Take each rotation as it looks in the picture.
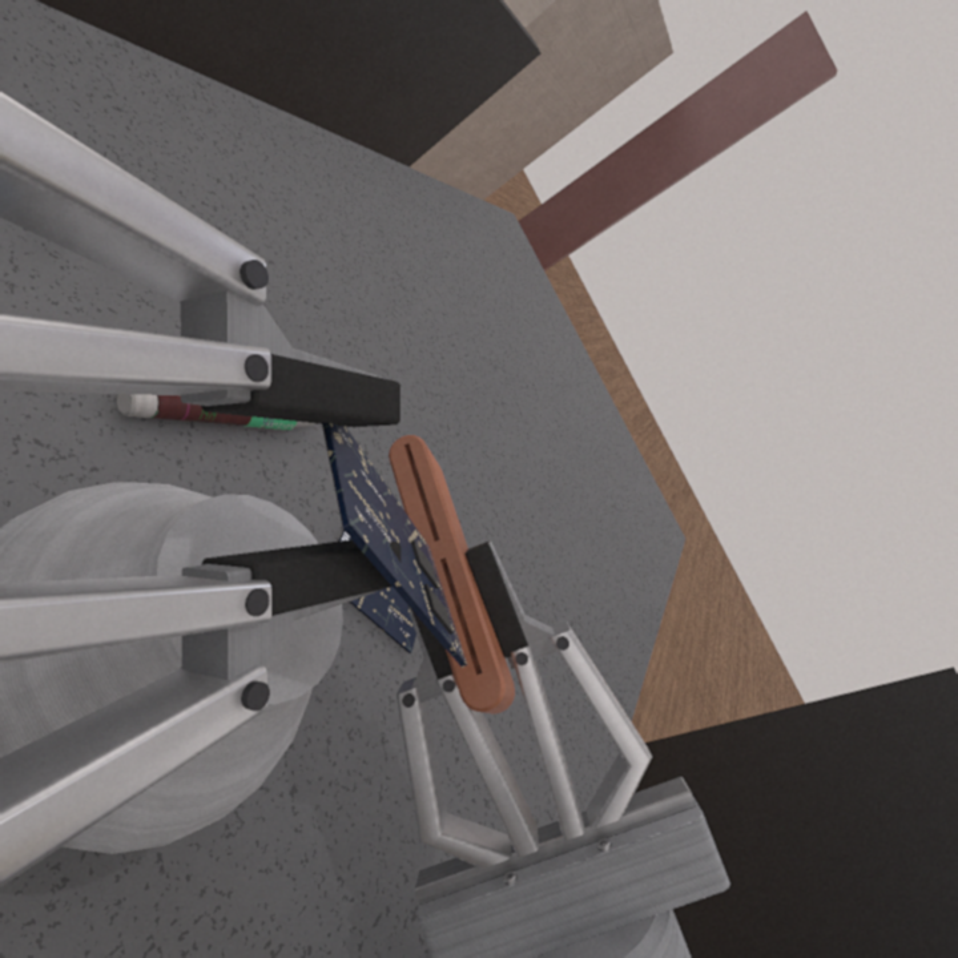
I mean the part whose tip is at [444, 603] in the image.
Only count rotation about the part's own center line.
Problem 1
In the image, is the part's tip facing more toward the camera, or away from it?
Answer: Away

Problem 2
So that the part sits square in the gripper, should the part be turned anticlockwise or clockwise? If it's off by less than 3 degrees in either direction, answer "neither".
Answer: Clockwise

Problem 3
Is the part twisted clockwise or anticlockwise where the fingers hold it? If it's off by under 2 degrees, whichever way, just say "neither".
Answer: Anticlockwise
